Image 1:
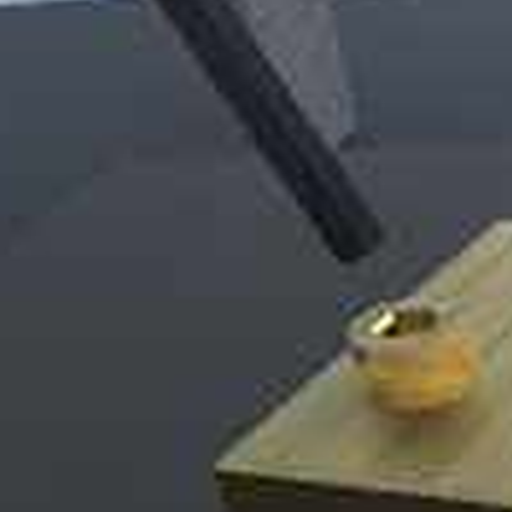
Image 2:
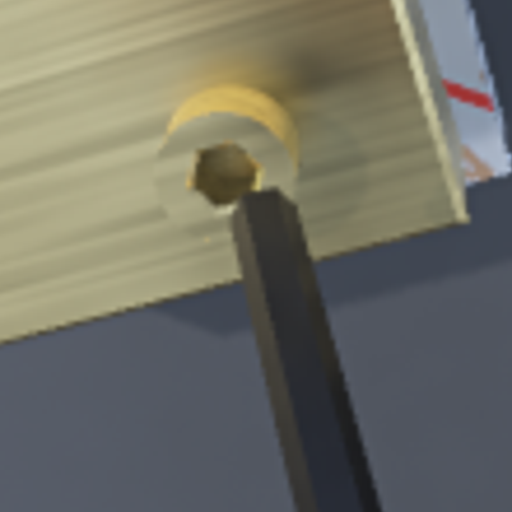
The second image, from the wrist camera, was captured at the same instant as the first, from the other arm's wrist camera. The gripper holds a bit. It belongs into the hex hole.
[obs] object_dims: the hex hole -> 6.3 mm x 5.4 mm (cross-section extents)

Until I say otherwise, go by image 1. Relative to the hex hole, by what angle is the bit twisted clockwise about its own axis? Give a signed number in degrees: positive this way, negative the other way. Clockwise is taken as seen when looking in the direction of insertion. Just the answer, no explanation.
9
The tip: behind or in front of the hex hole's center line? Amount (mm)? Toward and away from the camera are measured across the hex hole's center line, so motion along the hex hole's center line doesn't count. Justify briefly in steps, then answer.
Image 1: tip at x=363, y=250, hex hole at x=408, y=322
Image 2: tip at x=262, y=210, hex hole at x=224, y=178
Let g be the gap along the axis, d the offset away from image 1's camera, and s the offset to the right in image 1
s ≈ -2.6 mm
In image 1 it looks 7.6 mm out along the axis: 0.91 g + 0.41 d = 7.6
In image 2 it looks 1.6 mm out along the axis: 0.39 g + 0.86 d - 0.33 s = 1.6
Solving: g = 10.0 mm, d = -3.7 mm
Answer: In front, 3.7 mm
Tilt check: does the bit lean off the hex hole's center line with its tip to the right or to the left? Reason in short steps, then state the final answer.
Tip at x=363, y=250
20 mm back along its center line: x=238, y=68
If it were straight, that would be at x=314, y=44
The difference has a component of 80.1 px to the left
At about 11.36 px/mm, that's 80.1 / 11.36 = 7.1 mm
Its back end leans asin(7.1 / 20) = 21° that way, so its tip points to the right
Answer: Right
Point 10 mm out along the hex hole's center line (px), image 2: x=211, y=224
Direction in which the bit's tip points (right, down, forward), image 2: [-0.26, -0.62, 0.74]
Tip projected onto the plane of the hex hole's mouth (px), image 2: x=271, y=166
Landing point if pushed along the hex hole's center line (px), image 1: x=385, y=341
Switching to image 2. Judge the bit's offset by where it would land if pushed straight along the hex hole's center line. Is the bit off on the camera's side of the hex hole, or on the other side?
the camera's side
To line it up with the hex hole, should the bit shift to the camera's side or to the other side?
the other side
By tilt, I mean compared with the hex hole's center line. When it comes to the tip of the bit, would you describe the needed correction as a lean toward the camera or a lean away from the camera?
Away
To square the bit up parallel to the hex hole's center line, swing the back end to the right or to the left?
Left
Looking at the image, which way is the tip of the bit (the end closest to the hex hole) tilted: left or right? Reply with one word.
left
